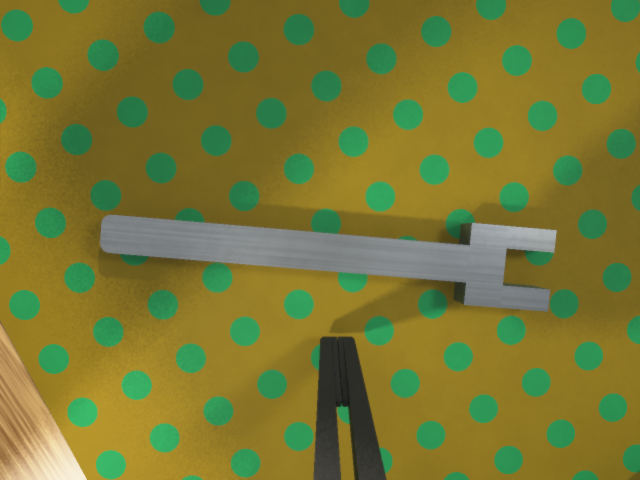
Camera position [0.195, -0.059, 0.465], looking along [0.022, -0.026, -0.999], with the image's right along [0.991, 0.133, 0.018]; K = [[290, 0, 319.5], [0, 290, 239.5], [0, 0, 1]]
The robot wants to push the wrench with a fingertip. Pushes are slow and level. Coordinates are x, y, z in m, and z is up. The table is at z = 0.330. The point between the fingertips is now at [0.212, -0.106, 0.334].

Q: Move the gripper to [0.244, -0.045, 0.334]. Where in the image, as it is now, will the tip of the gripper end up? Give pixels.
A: [426, 214]

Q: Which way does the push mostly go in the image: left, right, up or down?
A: up

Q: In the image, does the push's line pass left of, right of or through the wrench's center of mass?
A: Right of it

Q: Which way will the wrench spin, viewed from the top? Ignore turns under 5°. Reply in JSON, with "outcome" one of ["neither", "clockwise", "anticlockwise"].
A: {"outcome": "anticlockwise"}

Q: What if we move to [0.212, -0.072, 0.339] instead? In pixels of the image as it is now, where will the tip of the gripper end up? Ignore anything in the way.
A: [348, 266]

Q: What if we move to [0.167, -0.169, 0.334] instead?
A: [221, 460]

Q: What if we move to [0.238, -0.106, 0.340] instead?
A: [398, 351]

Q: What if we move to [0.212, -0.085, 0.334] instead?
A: [343, 291]
